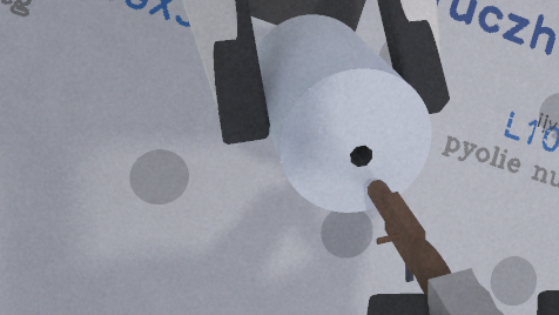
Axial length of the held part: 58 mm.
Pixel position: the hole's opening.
(361, 156)

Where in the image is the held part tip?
(376, 188)

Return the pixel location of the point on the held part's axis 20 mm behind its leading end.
(416, 250)

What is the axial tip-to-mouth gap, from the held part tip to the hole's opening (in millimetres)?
3

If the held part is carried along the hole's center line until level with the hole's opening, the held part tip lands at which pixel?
(372, 182)

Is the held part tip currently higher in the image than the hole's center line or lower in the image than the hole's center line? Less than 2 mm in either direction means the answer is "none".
Lower

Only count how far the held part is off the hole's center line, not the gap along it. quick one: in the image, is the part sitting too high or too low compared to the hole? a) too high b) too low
b

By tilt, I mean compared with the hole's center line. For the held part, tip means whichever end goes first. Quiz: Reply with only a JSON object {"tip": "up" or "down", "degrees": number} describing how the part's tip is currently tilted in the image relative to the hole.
{"tip": "up", "degrees": 4}

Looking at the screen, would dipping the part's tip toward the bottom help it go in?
Yes

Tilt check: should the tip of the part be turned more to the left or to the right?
right

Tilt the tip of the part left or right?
Right

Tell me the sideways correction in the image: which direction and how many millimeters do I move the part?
Left, 2 mm

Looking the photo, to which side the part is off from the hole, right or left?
Right
